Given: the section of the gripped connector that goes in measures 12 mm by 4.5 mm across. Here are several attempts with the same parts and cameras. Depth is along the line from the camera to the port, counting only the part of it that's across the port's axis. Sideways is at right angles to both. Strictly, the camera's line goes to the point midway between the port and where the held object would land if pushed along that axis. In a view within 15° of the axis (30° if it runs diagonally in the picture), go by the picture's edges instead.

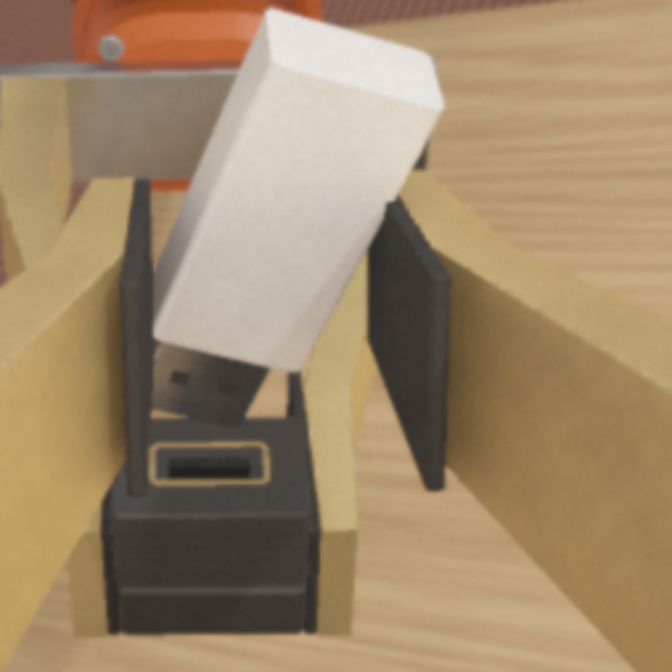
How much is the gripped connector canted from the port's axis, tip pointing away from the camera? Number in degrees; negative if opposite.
+0.4
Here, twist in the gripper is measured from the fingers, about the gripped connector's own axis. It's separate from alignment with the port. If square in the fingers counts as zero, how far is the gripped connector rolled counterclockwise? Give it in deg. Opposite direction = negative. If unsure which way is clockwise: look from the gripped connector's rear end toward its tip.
-0.1
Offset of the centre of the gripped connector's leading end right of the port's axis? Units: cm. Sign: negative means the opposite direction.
-0.25

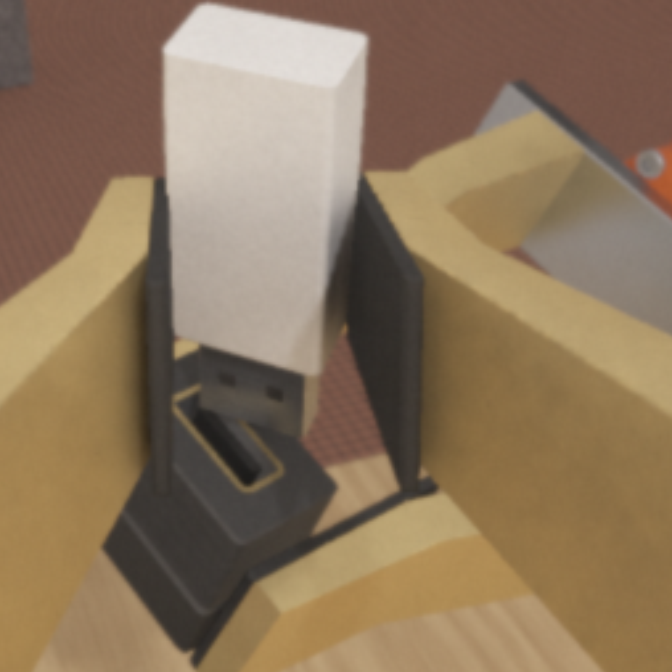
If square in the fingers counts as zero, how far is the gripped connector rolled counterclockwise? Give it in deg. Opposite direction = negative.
-24.3
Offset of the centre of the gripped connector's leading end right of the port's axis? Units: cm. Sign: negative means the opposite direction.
+0.19

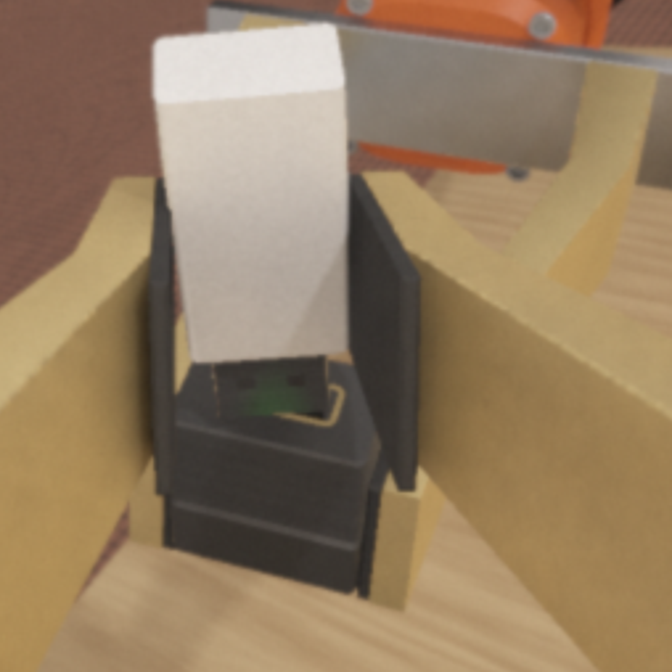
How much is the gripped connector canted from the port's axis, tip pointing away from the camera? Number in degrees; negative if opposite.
+5.7
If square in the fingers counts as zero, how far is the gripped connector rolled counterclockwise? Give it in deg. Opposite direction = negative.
+0.2
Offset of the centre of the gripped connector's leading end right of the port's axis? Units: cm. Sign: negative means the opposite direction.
-0.08

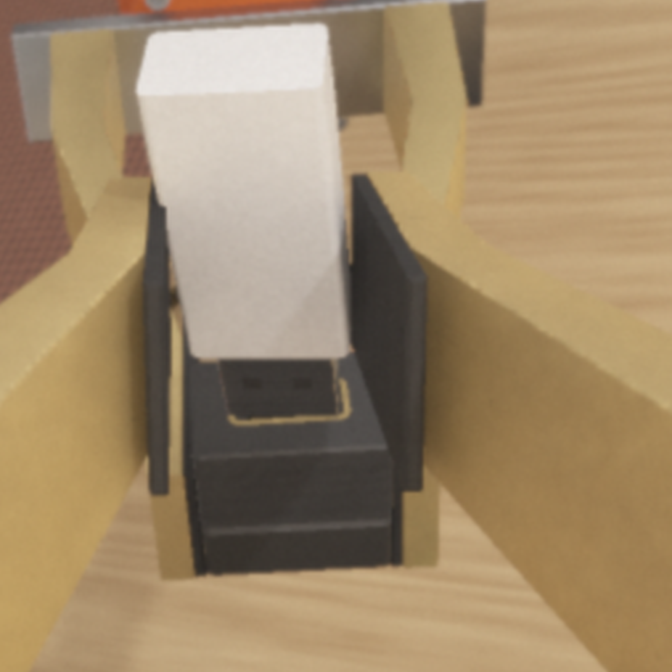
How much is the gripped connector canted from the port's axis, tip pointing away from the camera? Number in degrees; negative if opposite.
+1.9
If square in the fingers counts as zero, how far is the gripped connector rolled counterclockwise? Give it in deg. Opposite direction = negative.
-7.8
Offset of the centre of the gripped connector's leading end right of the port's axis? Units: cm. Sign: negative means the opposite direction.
-0.04

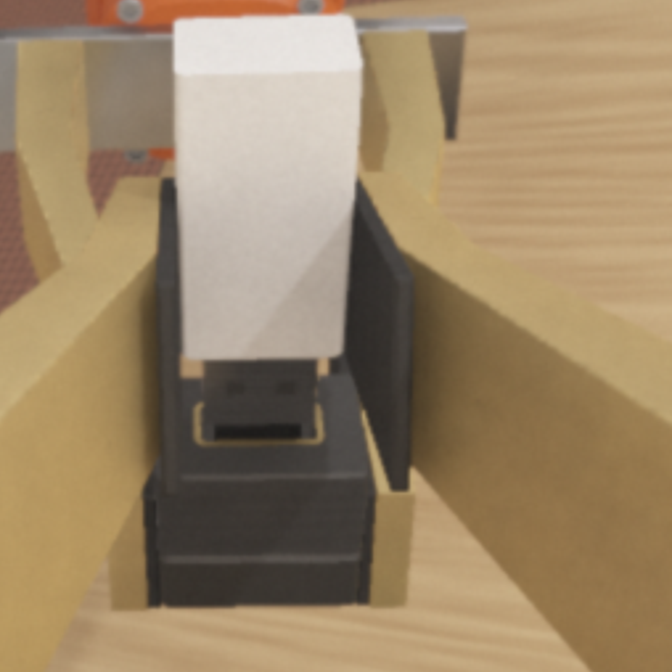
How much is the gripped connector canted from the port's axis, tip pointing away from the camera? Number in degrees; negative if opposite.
0.0
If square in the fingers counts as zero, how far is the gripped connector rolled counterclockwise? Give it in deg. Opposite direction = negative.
0.0
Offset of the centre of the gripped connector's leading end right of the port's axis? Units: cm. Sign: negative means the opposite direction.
0.00

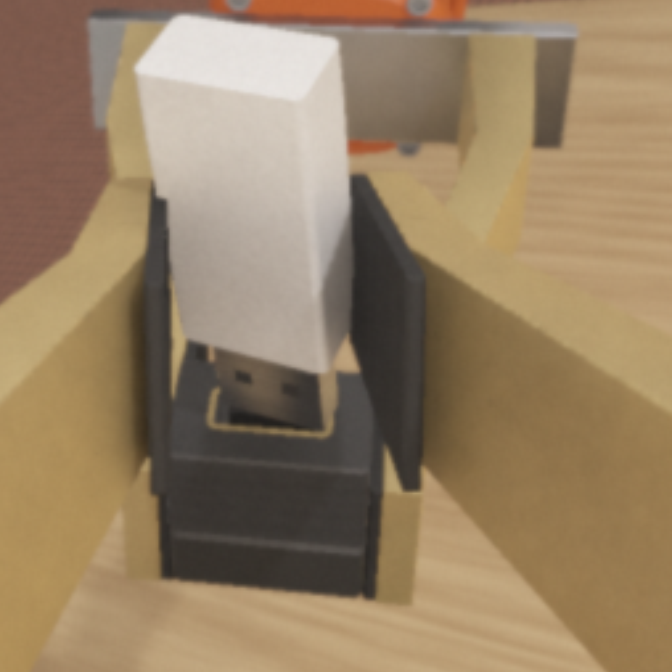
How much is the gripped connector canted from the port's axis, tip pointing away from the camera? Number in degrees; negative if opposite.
+2.4
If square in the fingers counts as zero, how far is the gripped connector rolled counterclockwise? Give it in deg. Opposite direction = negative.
-26.3
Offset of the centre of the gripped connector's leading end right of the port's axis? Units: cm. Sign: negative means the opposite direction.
+0.09

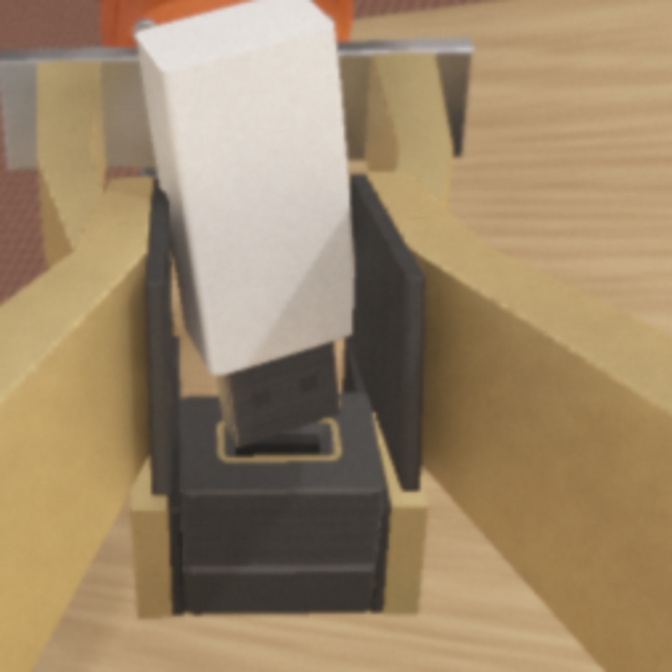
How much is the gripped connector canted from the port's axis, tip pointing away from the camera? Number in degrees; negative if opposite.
-4.9
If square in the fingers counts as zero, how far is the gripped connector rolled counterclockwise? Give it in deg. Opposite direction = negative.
+17.2
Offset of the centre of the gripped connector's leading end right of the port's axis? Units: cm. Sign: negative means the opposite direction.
+0.04

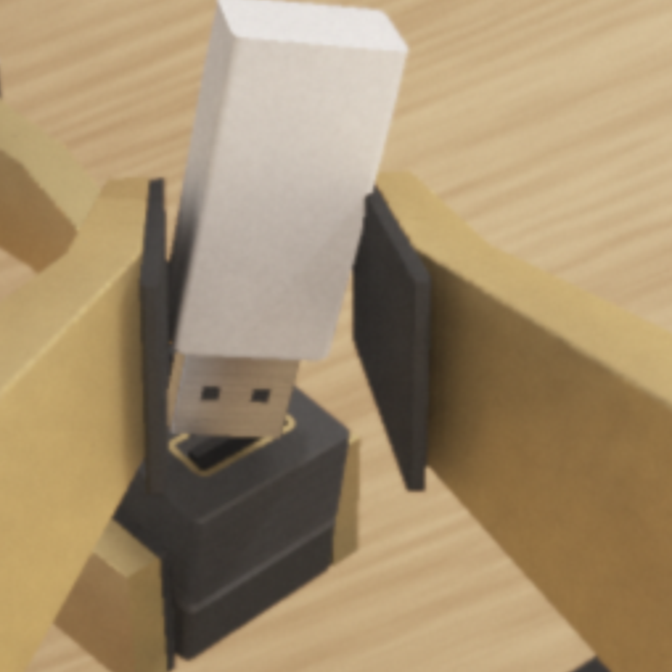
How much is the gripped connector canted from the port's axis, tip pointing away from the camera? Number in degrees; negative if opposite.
-5.8
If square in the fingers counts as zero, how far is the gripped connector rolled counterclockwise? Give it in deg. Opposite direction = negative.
+7.7
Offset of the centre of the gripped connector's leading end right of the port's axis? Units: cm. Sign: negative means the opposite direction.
-0.11
